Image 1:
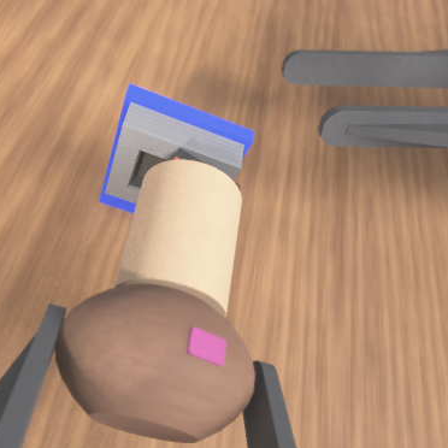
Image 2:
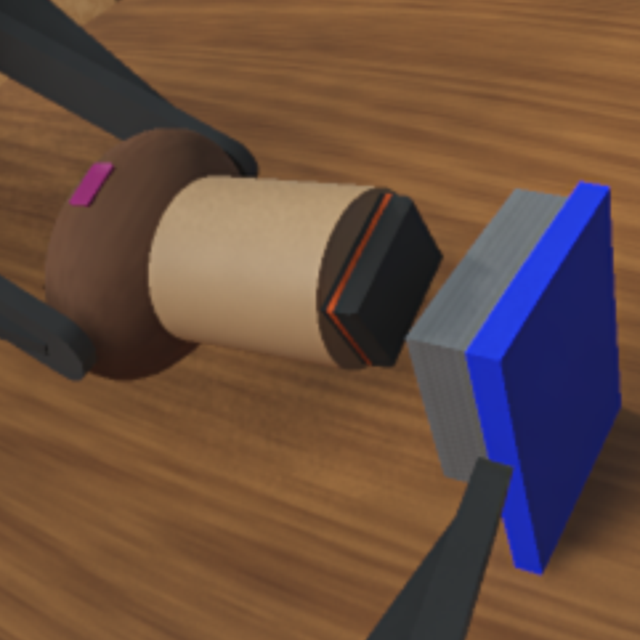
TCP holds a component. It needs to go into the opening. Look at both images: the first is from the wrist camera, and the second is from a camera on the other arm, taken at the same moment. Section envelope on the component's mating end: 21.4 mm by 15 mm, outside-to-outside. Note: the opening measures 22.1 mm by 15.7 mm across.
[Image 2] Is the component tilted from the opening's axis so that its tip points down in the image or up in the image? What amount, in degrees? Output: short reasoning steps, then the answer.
Tip at x=403, y=283
50 mm back along its center line: x=170, y=254
If it were straight, that would be at x=166, y=236
The difference has a component of 16.4 px down in the image
At about 5.79 px/mm, that's 16.4 / 5.79 = 2.8 mm
Its tail end leans asin(2.8 / 50) = 3° that way, so its tip points up in the image
So: Up, 3°
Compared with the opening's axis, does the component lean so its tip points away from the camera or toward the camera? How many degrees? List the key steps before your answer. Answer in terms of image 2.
Tip at x=403, y=283
50 mm back along its center line: x=170, y=254
If it were straight, that would be at x=166, y=236
The difference has a component of 7.6 px away from the camera
At about 3.73 px/mm, that's 7.6 / 3.73 = 2.0 mm
Its tail end leans asin(2.0 / 50) = 2° that way, so its tip points toward the camera
So: Toward, 2°
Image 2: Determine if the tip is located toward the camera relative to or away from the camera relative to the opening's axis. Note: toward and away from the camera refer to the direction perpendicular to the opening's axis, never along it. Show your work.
Image 2: tip at x=403, y=283, opening at x=478, y=330
Image 1: tip at x=195, y=179, opening at x=168, y=181
Let g be the gap along the axis, d the offset away from image 2's camera, and s the offset downward in image 2
s ≈ -4.8 mm
In image 2 it looks 12.7 mm out along the axis: 0.91 g - 0.41 d - 0.01 s = 12.7
In image 1 it looks 7.3 mm across the axis (right is positive): -0.78 d + 0.63 s = 7.3
Solving: g = 7.9 mm, d = -13.2 mm
So: Toward
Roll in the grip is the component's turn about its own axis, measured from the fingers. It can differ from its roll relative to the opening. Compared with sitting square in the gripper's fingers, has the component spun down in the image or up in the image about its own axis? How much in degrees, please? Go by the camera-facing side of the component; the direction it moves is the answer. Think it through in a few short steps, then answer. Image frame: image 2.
Across its tip, its midline runs from x=376, y=340 to x=428, y=229
Square in the fingers, that would run from x=370, y=328 to x=433, y=242
So it's rolled about 16° down in the image
So: Down, 16°
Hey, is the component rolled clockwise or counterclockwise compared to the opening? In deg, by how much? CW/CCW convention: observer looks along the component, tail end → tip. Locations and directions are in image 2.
Clockwise, 16°
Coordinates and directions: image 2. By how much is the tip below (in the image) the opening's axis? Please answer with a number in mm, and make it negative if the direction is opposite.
-4.8
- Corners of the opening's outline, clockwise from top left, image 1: x=141, y=152, x=209, y=177, x=192, y=208, x=129, y=186
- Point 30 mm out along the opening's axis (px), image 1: x=149, y=257
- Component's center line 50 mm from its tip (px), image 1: x=162, y=340
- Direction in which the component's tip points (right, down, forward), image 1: [0.18, -0.87, 0.45]
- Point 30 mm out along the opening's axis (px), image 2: x=325, y=297
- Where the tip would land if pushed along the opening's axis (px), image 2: x=449, y=292
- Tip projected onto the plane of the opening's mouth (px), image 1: x=199, y=159
